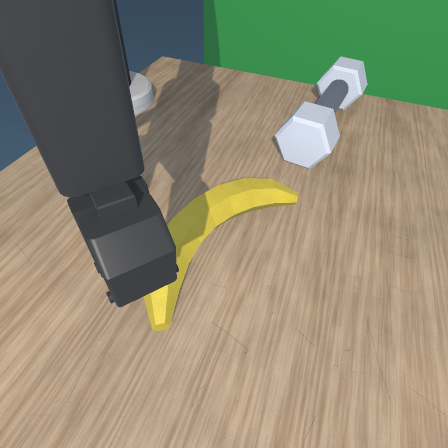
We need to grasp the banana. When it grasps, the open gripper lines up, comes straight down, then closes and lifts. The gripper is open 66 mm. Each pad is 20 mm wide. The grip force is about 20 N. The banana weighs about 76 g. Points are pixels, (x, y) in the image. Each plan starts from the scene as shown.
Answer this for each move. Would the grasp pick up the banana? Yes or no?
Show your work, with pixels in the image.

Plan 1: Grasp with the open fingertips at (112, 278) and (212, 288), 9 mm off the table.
Way in: clear.
The fingers overlap it by 15 mm from their tips.
Width at the pads: 26 mm
Once gripped, the pads press on it about 5° from head-on.
Weight: about 76 g
Center of mass: (210, 223), 61 mm horizontally from the middle of where it's gripped
The pads can hold that.
Answer: Yes

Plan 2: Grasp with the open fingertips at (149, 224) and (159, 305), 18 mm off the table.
Way in: clear.
The fingers overlap it by 8 mm from their tips.
They meet a corner or a slope.
That's too steep for friction to hold.
Answer: No

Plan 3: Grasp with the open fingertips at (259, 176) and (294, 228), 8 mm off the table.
Way in: clear.
The fingers overlap it by 15 mm from their tips.
Width at the pads: 26 mm
Once gripped, the pads press on it about 10° from head-on.
Weight: about 76 g
Center of mass: (210, 223), 64 mm horizontally from the middle of where it's gripped
The pads can hold that.
Answer: Yes

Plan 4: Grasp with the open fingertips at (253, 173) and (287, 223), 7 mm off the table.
Way in: clear.
The fingers overlap it by 17 mm from their tips.
Width at the pads: 26 mm
Once gripped, the pads press on it about 5° from head-on.
Weight: about 76 g
Center of mass: (210, 223), 62 mm horizontally from the middle of where it's gripped
The pads can hold that.
Answer: Yes

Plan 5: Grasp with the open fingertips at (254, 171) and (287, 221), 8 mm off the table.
Way in: clear.
The fingers overlap it by 15 mm from their tips.
Width at the pads: 26 mm
Once gripped, the pads press on it about 5° from head-on.
Weight: about 76 g
Center of mass: (210, 223), 63 mm horizontally from the middle of where it's gripped
The pads can hold that.
Answer: Yes
